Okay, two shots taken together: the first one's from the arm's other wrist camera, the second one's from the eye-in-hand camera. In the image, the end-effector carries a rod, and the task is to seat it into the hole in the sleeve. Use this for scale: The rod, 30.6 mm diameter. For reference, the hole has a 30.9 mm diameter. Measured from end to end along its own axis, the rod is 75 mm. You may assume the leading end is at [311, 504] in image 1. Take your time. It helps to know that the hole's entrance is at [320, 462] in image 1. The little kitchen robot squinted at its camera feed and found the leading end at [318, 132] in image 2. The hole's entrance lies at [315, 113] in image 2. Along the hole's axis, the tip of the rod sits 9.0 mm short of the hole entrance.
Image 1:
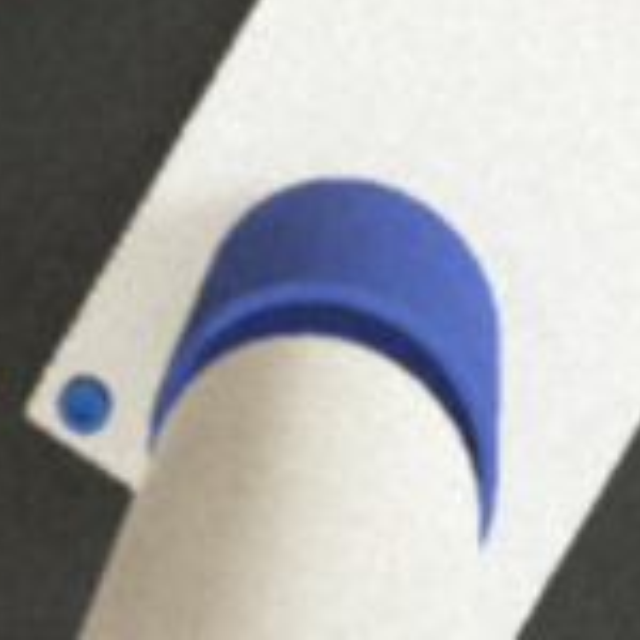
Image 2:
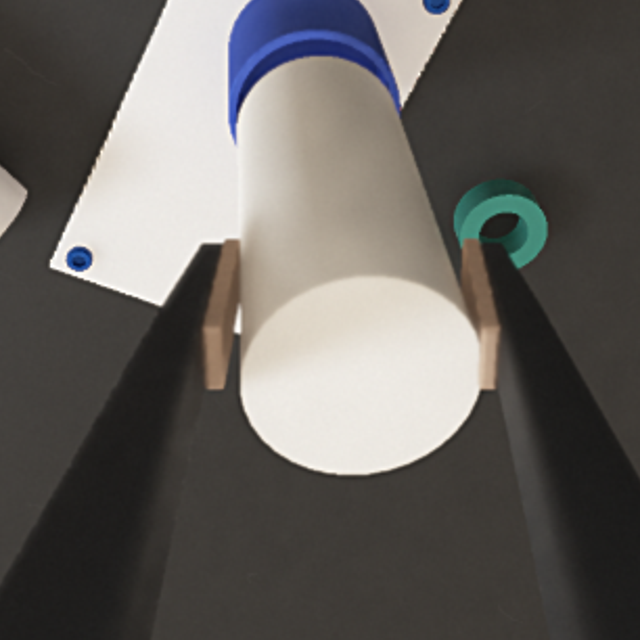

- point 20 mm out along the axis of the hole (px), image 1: [300, 561]
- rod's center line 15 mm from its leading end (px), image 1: [295, 582]
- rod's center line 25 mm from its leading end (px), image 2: [329, 194]
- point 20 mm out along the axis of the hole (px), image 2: [323, 157]
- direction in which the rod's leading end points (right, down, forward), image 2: [-0.11, -0.43, 0.89]
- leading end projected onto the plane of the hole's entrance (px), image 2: [315, 113]
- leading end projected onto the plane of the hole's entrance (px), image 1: [320, 462]
